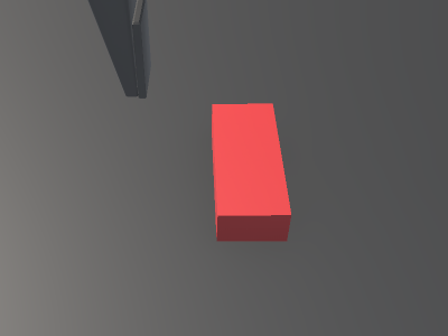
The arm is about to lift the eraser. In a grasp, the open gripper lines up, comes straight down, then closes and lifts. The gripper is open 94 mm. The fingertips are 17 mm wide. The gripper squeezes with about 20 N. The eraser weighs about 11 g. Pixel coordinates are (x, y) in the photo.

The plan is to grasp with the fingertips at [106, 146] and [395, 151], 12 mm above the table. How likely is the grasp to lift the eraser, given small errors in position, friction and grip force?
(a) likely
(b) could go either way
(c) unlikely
b
